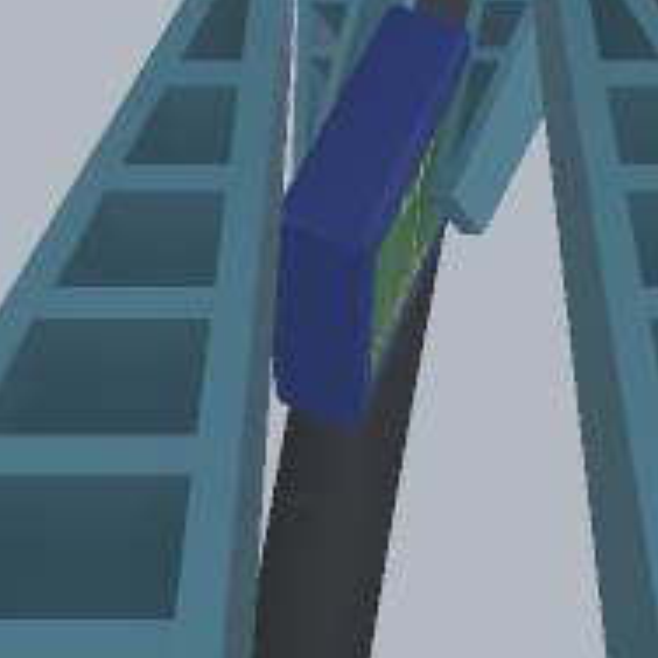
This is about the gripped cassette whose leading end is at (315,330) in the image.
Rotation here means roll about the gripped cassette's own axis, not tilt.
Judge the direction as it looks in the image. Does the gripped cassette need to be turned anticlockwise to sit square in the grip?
Yes
